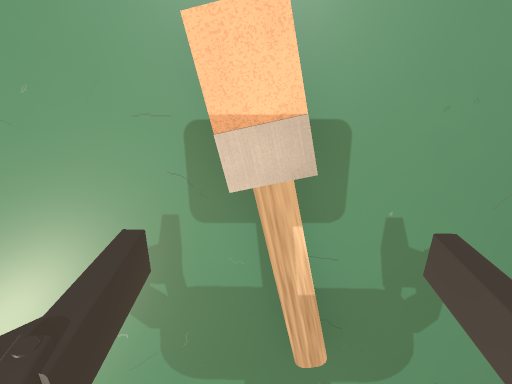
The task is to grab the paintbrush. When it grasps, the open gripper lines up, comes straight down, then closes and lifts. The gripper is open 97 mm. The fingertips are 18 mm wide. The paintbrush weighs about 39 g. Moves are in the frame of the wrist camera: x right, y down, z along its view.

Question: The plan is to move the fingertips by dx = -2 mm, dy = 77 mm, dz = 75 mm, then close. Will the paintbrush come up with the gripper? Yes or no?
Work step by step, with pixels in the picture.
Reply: Open fingertips: [187, 359] and [353, 362]
Their height above the table: 7 mm
Way in: clear.
The fingers overlap it by 5 mm from their tips.
Width at the pads: 17 mm
Once gripped, the pads press on it head-on.
Weight: about 39 g
Center of mass: [274, 190], 105 mm horizontally from the middle of where it's gripped
The pads can hold that.
Answer: Yes

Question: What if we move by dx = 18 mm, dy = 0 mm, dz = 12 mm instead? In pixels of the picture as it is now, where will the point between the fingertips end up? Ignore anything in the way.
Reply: [331, 247]

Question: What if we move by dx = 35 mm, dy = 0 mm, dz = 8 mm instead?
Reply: [380, 249]
